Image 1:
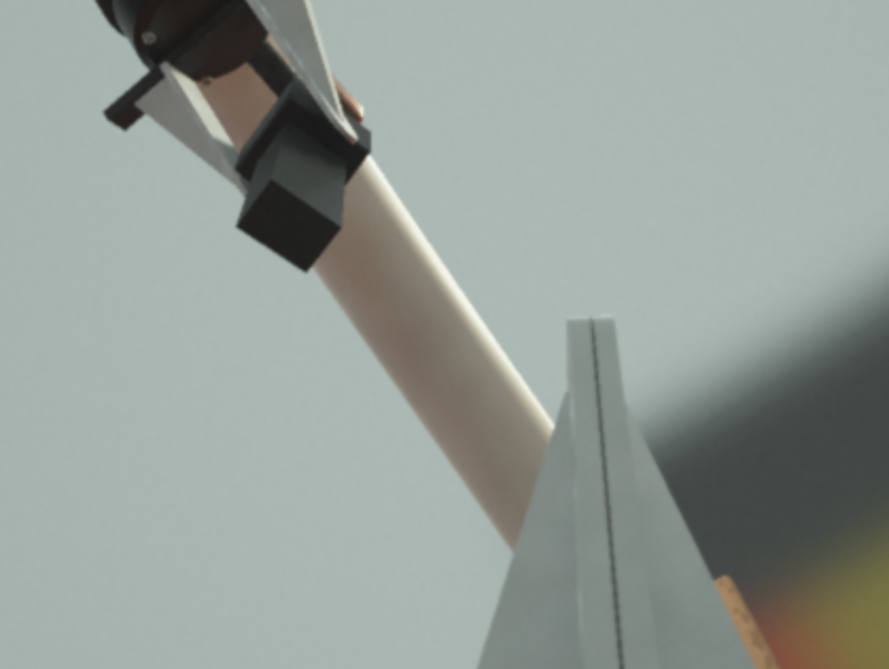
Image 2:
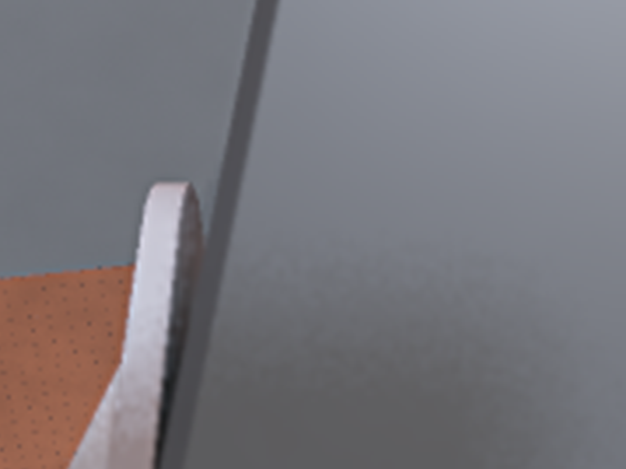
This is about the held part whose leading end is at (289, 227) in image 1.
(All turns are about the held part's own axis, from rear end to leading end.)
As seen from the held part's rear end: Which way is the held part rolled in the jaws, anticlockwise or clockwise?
clockwise

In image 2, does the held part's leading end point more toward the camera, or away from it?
away

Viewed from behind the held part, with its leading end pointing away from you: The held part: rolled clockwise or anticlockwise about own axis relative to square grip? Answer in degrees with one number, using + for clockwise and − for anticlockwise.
13

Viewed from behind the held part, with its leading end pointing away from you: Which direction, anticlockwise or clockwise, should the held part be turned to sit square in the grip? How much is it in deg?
anticlockwise, 13 degrees

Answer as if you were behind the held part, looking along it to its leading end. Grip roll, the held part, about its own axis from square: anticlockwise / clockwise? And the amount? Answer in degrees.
clockwise, 13 degrees
